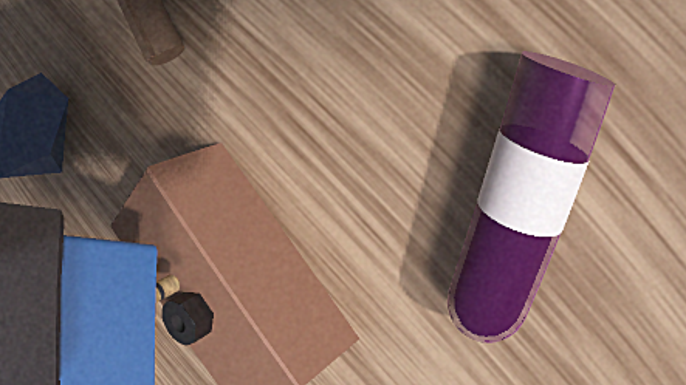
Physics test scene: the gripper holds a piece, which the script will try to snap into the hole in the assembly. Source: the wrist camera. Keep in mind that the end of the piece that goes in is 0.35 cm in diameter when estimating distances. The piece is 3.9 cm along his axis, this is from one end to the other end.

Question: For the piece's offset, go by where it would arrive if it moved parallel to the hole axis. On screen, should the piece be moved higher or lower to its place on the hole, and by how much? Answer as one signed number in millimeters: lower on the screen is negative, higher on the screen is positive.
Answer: -7.4 mm

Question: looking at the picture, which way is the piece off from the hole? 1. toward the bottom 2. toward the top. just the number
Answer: 2

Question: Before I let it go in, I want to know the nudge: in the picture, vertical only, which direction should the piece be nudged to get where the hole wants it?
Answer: Down

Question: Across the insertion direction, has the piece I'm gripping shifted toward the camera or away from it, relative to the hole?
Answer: It has shifted toward the camera.

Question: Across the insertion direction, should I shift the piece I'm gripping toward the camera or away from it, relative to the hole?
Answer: I should shift it away from the camera.
